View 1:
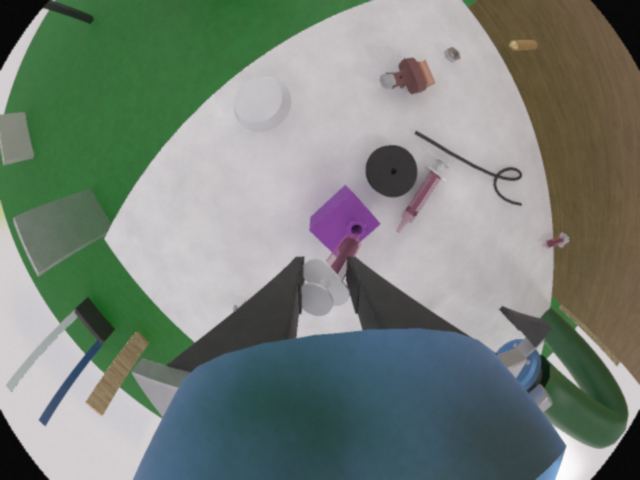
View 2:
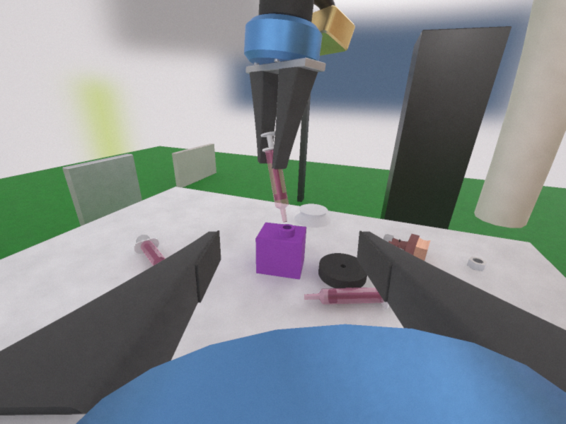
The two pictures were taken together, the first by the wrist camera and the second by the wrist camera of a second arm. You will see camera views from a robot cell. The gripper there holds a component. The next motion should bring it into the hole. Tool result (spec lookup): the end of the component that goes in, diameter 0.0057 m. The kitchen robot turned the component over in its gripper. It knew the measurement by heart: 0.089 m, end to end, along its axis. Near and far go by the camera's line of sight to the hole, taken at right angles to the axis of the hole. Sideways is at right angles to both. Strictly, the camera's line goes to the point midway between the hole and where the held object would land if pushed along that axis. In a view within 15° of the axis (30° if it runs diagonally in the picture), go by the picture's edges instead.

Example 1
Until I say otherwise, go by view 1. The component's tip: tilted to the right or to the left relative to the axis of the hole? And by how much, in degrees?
18 degrees right
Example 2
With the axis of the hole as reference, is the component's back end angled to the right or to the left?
left
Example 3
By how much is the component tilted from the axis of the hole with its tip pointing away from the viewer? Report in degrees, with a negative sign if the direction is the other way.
11
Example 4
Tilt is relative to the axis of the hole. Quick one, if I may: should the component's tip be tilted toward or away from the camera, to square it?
Toward
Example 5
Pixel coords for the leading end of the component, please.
(356, 235)
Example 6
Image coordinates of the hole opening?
(356, 230)
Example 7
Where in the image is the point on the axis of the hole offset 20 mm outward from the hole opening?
(361, 238)
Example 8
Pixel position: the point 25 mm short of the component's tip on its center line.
(349, 247)
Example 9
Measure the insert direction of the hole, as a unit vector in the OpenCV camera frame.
[-0.02, -0.36, 0.93]
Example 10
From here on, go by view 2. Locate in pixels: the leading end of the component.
(285, 221)
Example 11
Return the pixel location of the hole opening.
(287, 227)
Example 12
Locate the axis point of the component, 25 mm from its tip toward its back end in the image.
(280, 197)
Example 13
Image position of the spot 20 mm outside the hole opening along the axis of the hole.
(287, 209)
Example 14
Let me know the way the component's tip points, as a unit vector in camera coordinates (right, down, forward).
[0.18, 0.98, 0.10]
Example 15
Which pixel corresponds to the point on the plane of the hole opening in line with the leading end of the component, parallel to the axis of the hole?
(284, 227)
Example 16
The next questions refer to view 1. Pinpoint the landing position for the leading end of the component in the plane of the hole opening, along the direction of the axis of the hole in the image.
(355, 232)
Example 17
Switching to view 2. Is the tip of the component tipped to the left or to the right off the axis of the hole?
right
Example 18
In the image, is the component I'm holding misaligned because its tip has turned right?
Yes
